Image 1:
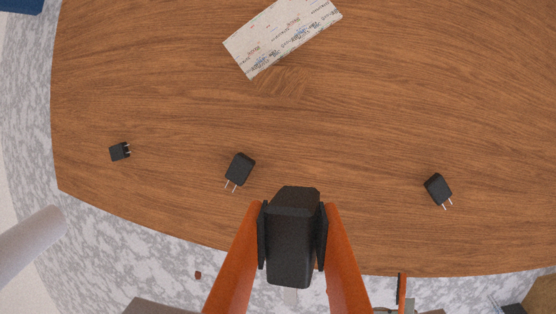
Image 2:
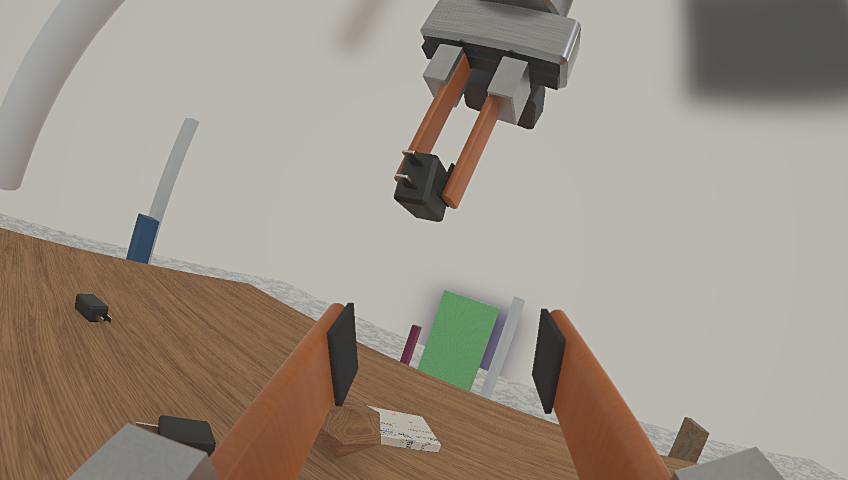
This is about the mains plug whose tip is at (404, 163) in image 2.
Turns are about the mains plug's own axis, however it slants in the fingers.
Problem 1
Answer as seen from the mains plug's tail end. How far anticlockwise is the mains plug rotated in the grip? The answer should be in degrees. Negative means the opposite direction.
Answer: -10.8
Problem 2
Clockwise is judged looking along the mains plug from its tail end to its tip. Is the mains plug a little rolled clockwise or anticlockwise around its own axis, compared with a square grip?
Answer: clockwise
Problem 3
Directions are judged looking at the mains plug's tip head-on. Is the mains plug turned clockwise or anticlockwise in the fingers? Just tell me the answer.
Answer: anticlockwise
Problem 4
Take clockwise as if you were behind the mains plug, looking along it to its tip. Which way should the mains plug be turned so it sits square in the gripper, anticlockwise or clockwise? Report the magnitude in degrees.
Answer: 10.8 degrees anticlockwise
